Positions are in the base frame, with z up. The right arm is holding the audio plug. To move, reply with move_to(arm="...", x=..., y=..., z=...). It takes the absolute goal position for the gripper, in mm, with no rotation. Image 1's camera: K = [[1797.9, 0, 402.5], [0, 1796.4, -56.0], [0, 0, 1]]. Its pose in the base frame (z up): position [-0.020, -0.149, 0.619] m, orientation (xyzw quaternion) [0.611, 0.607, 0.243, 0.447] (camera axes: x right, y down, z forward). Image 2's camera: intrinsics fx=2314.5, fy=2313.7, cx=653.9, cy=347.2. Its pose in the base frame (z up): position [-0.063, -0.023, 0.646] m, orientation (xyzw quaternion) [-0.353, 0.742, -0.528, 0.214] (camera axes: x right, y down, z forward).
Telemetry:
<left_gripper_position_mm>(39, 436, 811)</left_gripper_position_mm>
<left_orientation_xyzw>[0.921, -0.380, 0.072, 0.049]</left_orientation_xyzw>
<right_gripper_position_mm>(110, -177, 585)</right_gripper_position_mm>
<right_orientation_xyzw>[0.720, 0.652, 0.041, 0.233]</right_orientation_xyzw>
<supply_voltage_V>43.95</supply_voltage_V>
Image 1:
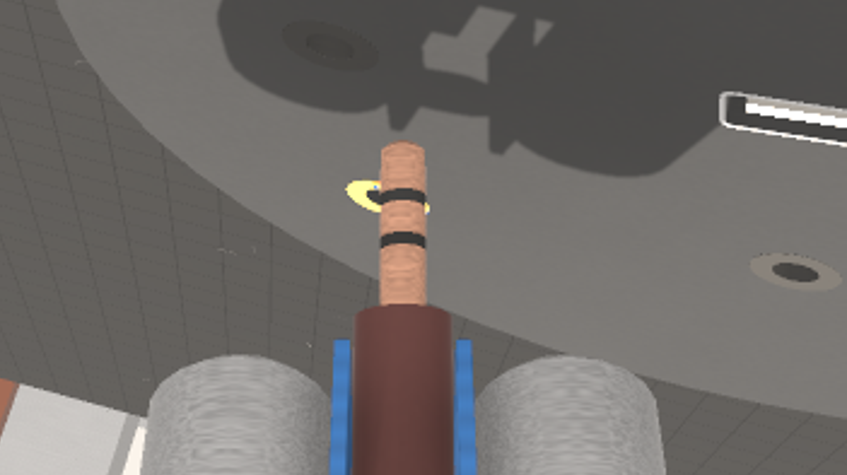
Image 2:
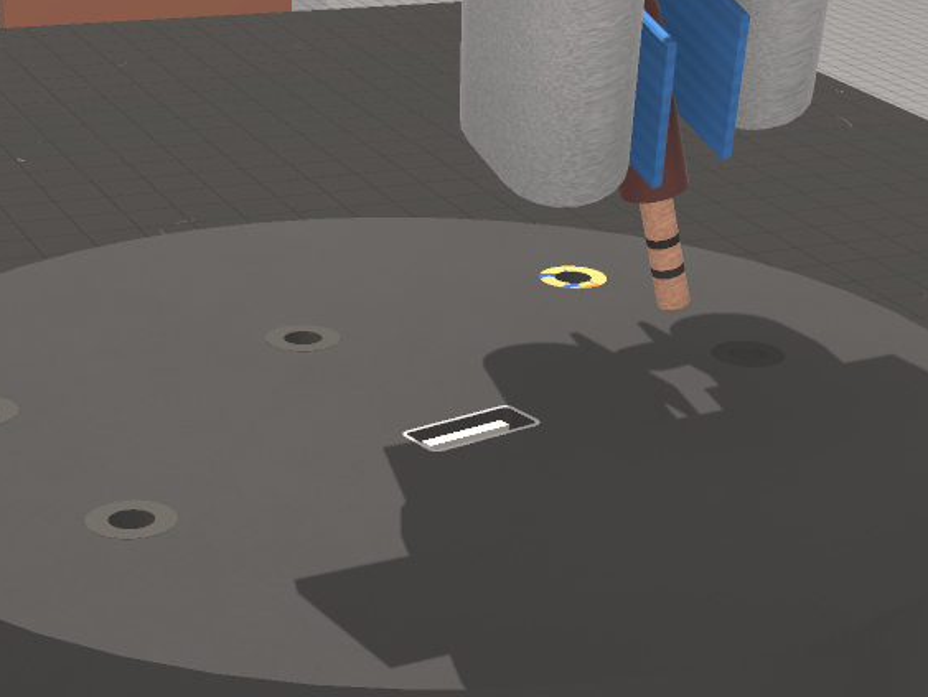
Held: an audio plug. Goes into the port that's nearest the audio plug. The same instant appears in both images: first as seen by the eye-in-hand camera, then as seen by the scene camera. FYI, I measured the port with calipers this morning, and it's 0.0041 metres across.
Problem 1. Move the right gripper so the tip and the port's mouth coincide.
move_to(arm="right", x=105, y=-184, z=580)
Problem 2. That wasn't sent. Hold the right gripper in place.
move_to(arm="right", x=110, y=-177, z=585)
